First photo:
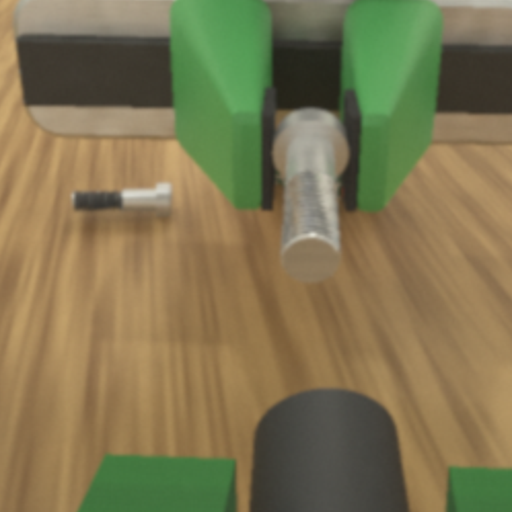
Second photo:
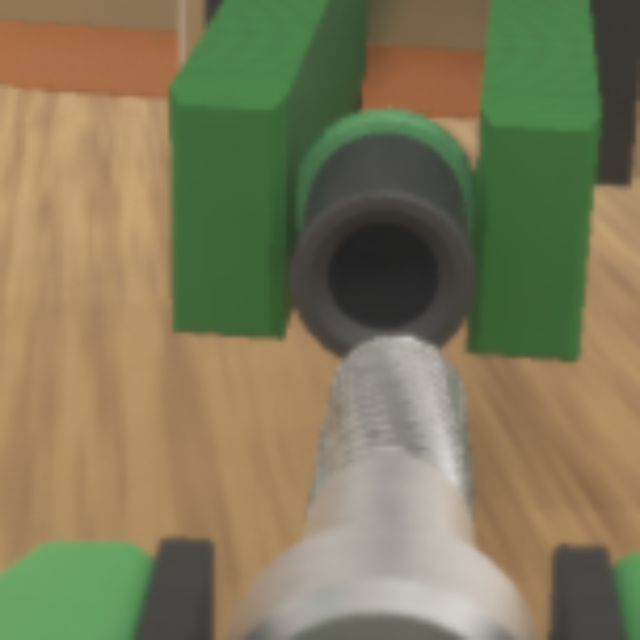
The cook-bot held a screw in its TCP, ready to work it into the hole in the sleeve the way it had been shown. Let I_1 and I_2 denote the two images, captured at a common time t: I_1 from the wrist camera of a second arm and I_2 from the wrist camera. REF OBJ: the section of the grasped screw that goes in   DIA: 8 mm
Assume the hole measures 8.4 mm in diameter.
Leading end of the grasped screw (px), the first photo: x=310, y=260
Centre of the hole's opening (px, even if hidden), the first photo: x=325, y=436
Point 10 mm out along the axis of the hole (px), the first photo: x=322, y=360
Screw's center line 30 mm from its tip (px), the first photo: x=310, y=149
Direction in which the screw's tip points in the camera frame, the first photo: [0.03, 0.47, -0.88]
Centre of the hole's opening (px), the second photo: x=383, y=282
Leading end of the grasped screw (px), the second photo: x=396, y=400
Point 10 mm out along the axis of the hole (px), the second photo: x=381, y=327
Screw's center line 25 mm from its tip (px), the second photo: x=384, y=629
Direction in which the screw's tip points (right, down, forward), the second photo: [0.00, -0.13, 0.99]
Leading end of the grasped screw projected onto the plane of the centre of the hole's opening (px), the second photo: x=397, y=264
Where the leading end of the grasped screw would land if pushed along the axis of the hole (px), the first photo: x=315, y=427
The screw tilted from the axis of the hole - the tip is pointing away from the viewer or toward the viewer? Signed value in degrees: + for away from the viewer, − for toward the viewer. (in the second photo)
1
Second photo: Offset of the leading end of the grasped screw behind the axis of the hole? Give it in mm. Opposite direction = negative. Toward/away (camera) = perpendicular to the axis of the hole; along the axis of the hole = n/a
-1.4
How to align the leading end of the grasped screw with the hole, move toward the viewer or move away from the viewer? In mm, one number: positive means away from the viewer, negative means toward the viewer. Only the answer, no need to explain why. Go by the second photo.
1.4
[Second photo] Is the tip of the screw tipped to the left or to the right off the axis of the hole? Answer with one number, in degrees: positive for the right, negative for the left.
1
